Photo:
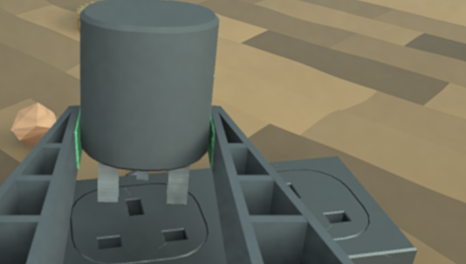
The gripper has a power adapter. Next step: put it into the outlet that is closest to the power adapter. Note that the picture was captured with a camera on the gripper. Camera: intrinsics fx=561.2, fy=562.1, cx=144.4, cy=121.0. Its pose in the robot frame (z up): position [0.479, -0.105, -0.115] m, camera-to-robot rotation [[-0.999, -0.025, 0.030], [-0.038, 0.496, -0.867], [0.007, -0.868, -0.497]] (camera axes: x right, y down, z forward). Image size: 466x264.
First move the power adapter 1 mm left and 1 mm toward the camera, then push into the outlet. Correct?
No. Swing the power adapter's top 7° toward the camera, pivoting on its tip. Roll it 10° counterclockwise, as seen from its top. Then make that move, and push it straight in.

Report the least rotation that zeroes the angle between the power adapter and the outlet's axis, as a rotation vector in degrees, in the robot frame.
[-7, 2, 0]

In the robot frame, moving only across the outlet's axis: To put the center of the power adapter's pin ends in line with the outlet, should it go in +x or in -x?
+x

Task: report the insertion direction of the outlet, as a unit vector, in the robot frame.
[0.00, 0.00, -1.00]

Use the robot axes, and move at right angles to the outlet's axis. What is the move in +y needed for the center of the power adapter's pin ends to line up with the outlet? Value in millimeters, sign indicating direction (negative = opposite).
2
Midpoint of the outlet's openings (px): (137, 220)
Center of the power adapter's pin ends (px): (142, 186)
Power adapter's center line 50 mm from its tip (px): (148, 41)
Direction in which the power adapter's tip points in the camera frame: [-0.04, 0.92, 0.39]
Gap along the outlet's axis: 13 mm
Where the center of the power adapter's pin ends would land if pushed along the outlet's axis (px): (142, 217)
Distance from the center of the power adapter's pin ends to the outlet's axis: 2 mm
